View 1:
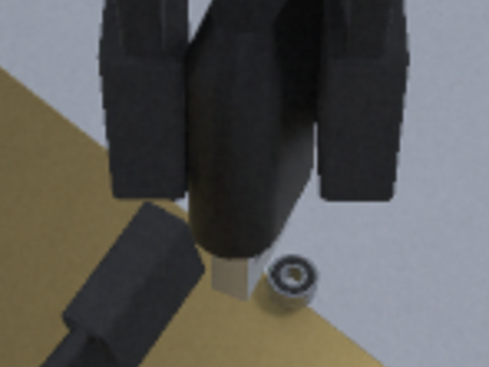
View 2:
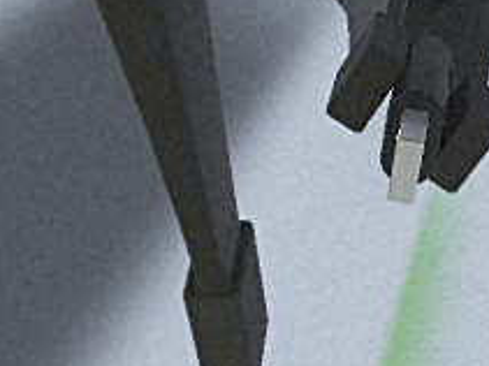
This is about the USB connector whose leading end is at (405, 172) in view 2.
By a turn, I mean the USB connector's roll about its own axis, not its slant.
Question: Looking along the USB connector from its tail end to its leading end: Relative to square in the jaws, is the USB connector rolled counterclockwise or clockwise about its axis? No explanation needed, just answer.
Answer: clockwise
